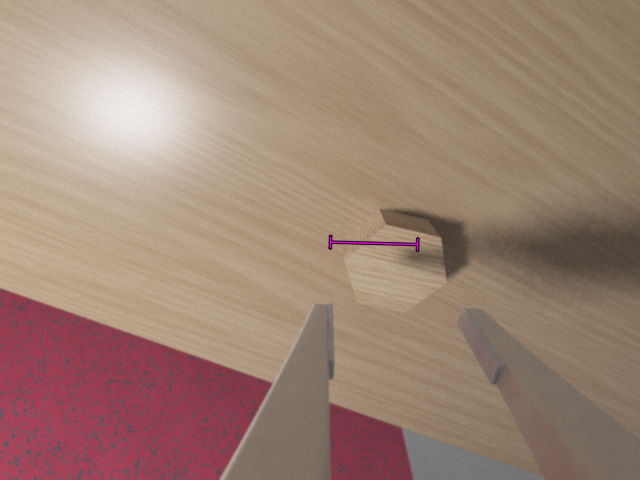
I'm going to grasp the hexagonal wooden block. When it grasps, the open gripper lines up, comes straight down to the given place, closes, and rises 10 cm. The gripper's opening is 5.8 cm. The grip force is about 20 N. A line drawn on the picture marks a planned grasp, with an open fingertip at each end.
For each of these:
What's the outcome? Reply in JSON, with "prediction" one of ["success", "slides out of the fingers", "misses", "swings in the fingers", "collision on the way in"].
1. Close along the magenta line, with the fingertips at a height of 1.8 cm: {"prediction": "collision on the way in"}
